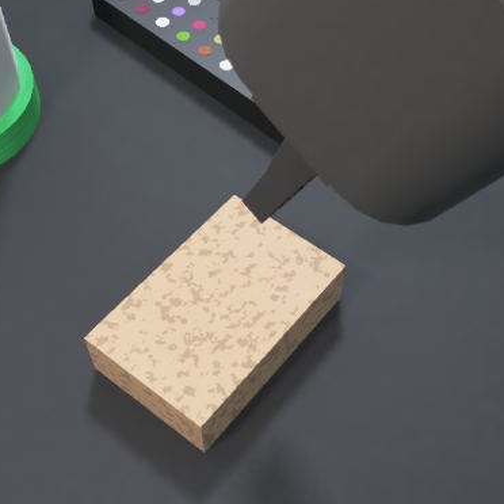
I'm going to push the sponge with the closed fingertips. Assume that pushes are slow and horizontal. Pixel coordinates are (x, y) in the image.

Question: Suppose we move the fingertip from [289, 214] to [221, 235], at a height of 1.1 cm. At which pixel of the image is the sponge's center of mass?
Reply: [220, 316]

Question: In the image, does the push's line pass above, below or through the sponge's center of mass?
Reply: Above it

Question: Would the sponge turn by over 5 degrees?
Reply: Yes.
